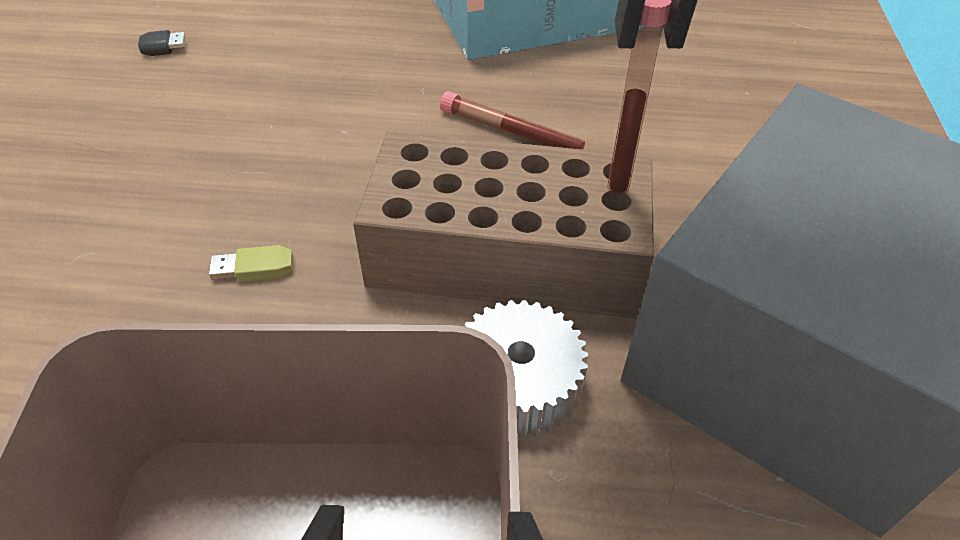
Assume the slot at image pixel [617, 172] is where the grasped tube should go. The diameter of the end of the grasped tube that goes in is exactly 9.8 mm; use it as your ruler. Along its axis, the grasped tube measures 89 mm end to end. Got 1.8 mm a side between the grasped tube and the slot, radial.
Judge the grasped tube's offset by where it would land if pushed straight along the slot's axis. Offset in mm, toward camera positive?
13.3 mm
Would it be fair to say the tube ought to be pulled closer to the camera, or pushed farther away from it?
pushed
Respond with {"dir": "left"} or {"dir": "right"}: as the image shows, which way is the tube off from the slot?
{"dir": "right"}
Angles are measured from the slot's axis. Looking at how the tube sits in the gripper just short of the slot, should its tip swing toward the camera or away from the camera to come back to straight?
Its tip should swing 2° away from the camera.
